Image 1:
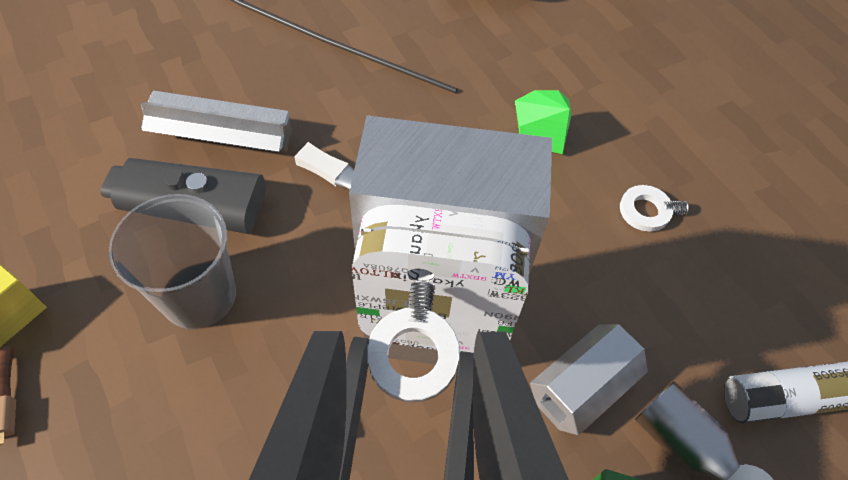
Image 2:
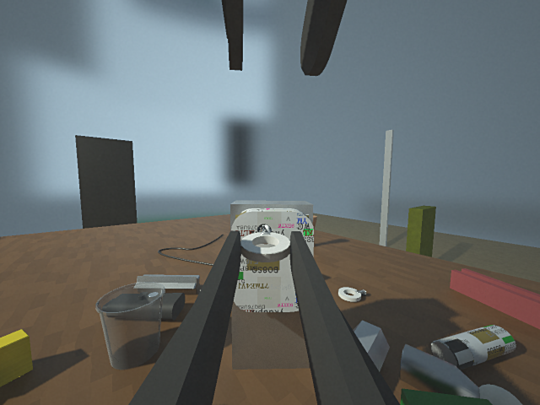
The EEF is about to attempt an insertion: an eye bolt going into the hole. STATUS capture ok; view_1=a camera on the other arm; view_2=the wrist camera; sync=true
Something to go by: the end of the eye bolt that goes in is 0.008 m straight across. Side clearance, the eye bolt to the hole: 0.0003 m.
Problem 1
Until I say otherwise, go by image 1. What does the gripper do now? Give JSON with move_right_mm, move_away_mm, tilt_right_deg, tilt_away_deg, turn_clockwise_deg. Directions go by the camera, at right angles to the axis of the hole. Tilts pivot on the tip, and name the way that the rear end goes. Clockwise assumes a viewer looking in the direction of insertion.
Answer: {"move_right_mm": -1.2, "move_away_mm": 0.7, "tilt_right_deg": 0, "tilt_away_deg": -9, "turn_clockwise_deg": 0}

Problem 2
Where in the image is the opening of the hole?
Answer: x=420, y=275

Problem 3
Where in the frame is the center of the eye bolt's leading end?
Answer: x=423, y=284

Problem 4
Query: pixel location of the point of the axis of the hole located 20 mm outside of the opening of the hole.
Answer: x=412, y=334

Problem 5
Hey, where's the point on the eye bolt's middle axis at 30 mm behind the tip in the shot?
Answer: x=409, y=381

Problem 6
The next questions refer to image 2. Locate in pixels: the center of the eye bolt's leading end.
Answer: x=265, y=230

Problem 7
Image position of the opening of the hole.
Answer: x=263, y=230

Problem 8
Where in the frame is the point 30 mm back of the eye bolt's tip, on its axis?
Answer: x=265, y=252

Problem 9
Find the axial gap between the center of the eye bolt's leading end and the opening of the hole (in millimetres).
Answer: 3.5 mm

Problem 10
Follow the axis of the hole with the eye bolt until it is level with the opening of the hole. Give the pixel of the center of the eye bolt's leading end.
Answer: x=265, y=229

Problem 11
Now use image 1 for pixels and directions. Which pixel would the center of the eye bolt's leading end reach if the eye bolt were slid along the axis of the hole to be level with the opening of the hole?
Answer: x=424, y=274
